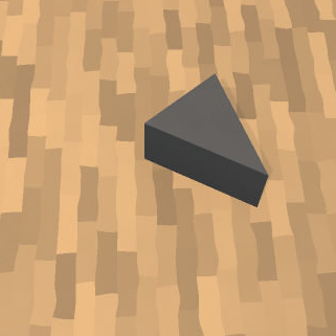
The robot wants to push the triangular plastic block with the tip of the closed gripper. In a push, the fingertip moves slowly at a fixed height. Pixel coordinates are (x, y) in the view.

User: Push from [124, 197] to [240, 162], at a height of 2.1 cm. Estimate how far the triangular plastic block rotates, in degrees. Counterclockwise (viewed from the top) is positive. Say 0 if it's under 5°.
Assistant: 33
